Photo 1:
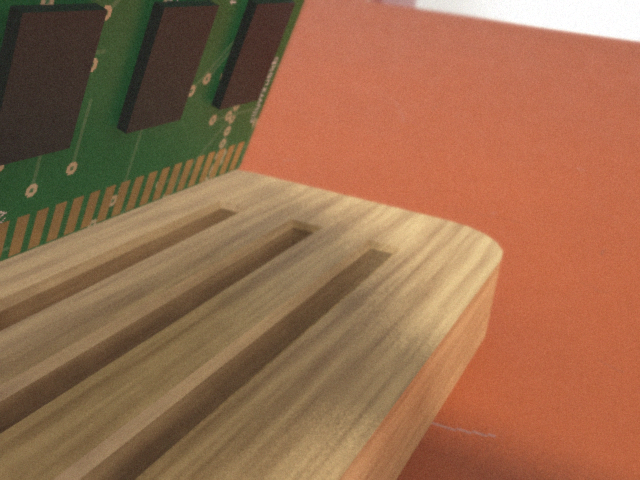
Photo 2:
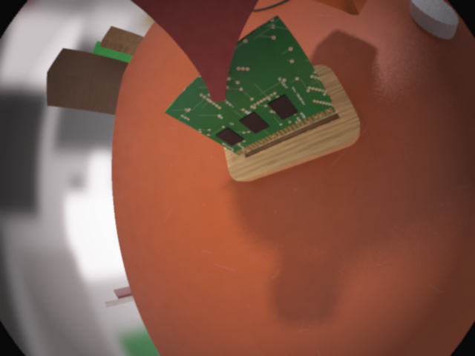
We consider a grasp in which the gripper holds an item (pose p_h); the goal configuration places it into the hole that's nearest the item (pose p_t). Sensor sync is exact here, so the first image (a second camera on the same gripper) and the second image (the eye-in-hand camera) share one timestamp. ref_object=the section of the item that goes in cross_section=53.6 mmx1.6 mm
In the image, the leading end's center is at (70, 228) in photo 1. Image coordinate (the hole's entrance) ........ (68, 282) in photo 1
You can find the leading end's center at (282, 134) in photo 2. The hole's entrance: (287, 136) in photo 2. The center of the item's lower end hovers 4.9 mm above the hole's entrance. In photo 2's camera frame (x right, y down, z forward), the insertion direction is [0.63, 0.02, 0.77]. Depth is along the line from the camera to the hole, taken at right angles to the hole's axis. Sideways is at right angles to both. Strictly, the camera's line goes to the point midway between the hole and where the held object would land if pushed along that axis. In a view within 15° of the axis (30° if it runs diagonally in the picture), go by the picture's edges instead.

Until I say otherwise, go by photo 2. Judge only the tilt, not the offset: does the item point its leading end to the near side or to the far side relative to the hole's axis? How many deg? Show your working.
Leading end at (282, 134)
30 mm back along its center line: (239, 94)
If it were straight, that would be at (243, 112)
The difference has a component of 14.9 px to the far side
At about 2.06 px/mm, that's 14.9 / 2.06 = 7.2 mm
Its rear end leans asin(7.2 / 30) = 14° that way, so its leading end points to the near side
So: 14 degrees to the near side

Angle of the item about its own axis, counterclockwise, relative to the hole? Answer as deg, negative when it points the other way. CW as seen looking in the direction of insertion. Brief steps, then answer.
Across its leading end, its midline runs from (240, 154) to (333, 111)
Matched to the hole, that would run from (240, 154) to (333, 111)
So it's rolled about 0°
So: 0

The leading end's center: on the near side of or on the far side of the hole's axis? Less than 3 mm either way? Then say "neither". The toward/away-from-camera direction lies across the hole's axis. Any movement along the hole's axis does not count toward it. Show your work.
Photo 2: leading end at (282, 134), hole at (287, 136)
Photo 1: leading end at (70, 228), hole at (68, 282)
Let g be the gap along the axis, d the offset away from photo 2's camera, and s the offset downward in photo 2
s ≈ 0.3 mm
In photo 2 it looks 2.4 mm out along the axis: 0.46 g + 0.89 d = 2.4
In photo 1 it looks 4.6 mm out along the axis: 0.91 g - 0.03 d + 0.42 s = 4.6
Solving: g = 4.9 mm, d = 0.2 mm
So: neither
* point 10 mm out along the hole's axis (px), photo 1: (67, 171)
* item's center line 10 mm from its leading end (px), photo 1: (100, 124)
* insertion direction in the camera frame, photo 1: [-0.11, 0.93, 0.36]
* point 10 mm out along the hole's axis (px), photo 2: (278, 131)
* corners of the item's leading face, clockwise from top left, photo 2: (240, 152), (333, 110), (334, 113), (240, 155)
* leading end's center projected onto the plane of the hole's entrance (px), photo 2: (286, 136)
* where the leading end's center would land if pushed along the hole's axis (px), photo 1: (70, 281)
